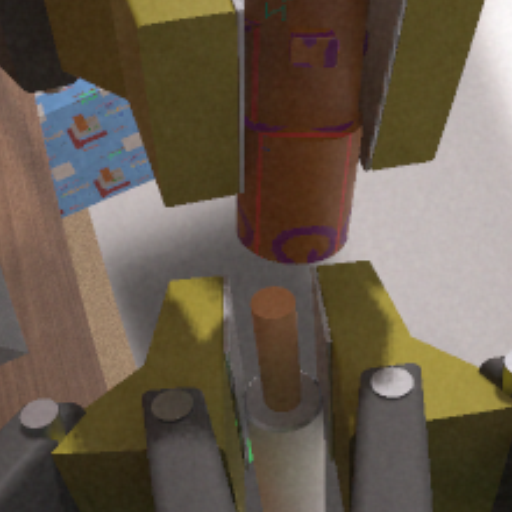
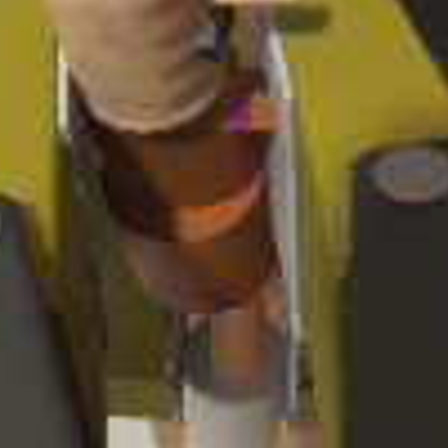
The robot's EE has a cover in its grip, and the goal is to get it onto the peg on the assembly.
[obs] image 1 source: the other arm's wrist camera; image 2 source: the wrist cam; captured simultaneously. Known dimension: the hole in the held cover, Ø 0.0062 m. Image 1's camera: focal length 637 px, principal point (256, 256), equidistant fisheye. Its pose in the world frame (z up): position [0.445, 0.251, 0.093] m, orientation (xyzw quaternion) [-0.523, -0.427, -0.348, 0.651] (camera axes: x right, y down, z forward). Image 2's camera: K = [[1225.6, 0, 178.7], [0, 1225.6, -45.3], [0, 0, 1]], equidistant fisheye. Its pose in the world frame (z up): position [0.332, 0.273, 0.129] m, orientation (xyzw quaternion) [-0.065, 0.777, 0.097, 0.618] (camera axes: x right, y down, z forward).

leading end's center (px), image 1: (292, 230)
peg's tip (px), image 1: (272, 302)
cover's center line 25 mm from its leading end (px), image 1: (306, 27)
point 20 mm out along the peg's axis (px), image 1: (258, 171)
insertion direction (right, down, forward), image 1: [0.09, 0.75, 0.66]
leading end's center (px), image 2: (205, 248)
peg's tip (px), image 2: (239, 282)
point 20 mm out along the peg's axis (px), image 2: (243, 185)
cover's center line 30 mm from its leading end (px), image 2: (152, 70)
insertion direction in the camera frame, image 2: [0.02, 0.64, 0.77]
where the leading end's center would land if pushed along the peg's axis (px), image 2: (206, 293)
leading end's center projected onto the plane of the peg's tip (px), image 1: (296, 292)

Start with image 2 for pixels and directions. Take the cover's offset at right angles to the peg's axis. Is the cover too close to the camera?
Yes.

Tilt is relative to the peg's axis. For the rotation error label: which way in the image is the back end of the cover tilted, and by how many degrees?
Left, 6.9°

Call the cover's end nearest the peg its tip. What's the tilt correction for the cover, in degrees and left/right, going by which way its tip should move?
6.9° left

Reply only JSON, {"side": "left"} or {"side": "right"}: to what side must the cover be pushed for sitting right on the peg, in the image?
{"side": "right"}

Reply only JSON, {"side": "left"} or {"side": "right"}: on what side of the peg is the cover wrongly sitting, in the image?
{"side": "left"}

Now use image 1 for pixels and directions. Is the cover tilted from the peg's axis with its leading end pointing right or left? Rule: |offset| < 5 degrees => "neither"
left

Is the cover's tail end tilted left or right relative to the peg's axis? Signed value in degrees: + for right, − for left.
6.7
